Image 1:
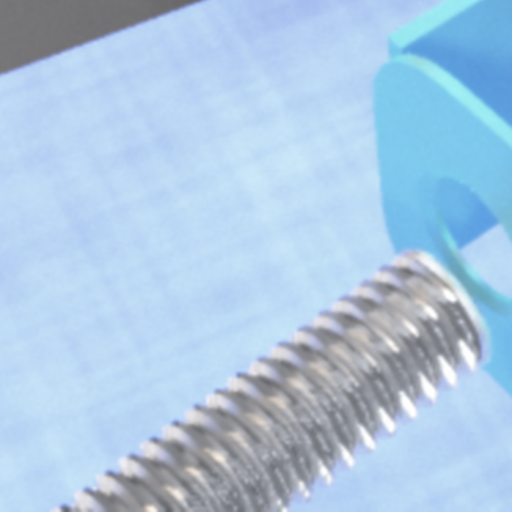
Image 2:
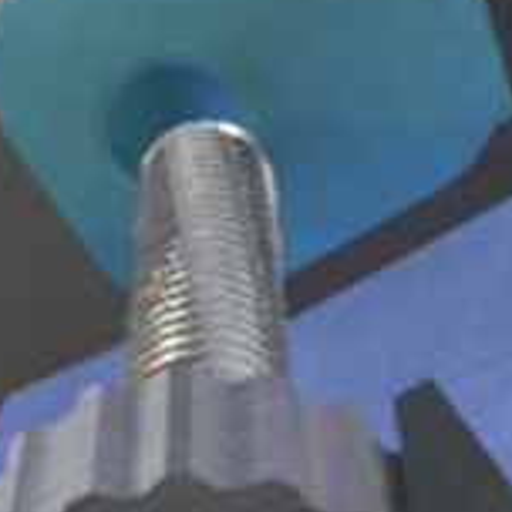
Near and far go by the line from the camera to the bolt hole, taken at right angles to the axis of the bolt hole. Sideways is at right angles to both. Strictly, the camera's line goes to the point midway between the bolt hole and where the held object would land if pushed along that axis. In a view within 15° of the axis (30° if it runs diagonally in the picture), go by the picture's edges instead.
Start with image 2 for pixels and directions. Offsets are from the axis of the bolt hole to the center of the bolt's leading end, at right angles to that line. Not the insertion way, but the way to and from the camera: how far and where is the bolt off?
4.6 mm too far from the camera

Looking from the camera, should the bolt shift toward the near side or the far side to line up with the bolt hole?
Near side

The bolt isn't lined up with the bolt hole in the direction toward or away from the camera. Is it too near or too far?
Too far

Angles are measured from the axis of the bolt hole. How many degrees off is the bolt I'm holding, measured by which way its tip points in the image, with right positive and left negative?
-3°

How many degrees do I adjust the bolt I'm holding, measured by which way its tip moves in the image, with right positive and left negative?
3°

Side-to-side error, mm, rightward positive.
5.9 mm

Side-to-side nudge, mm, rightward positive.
-5.9 mm

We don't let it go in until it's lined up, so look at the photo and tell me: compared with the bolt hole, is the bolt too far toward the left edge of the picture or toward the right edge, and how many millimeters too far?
Toward the right edge, 5.9 mm
